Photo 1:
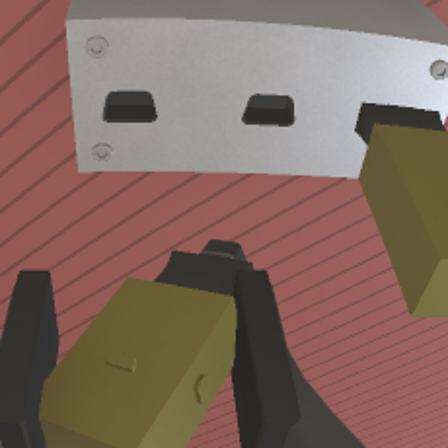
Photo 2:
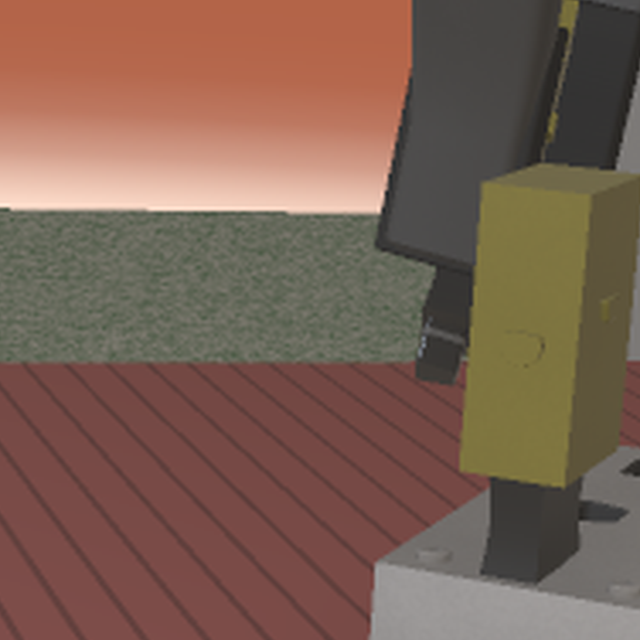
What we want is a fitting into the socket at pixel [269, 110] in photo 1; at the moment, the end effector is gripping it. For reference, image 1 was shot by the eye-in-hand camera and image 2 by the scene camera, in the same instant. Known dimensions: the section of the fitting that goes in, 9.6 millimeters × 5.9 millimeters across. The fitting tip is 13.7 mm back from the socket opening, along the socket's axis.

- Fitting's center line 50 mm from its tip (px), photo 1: [100, 435]
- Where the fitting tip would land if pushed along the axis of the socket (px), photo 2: [427, 469]
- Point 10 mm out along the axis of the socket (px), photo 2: [603, 439]
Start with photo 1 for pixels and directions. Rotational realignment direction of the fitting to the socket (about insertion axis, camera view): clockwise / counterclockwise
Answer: clockwise
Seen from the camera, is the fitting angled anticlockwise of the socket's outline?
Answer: Yes
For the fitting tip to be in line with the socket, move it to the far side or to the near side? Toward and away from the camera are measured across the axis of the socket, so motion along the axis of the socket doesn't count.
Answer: Near side
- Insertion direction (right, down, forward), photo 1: [0.00, -0.79, 0.61]
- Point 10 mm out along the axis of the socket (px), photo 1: [278, 137]
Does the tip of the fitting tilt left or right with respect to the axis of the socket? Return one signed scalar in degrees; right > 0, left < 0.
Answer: 28
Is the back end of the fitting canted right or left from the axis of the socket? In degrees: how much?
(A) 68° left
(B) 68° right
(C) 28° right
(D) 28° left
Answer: D
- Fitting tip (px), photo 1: [226, 251]
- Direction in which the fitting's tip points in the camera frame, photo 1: [0.50, -0.68, 0.54]
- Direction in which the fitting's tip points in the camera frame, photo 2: [-0.27, 0.94, -0.21]
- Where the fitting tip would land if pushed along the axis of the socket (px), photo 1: [220, 209]
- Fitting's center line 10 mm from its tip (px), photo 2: [452, 308]
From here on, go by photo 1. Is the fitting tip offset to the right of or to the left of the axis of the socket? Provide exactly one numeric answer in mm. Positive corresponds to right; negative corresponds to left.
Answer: -14.9
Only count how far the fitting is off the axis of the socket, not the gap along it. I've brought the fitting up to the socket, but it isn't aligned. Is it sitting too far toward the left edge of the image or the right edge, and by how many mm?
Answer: The left edge, 14.9 mm
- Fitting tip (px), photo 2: [435, 374]
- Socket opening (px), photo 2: [596, 512]
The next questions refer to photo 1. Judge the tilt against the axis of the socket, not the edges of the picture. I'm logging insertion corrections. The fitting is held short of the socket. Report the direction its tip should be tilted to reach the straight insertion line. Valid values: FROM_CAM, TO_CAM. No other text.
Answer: TO_CAM
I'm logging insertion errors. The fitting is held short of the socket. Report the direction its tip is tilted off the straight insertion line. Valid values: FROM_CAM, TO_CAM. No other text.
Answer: FROM_CAM
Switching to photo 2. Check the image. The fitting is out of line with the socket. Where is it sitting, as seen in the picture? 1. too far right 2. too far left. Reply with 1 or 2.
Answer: 2
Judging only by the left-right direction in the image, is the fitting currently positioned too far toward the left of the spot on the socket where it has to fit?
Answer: Yes
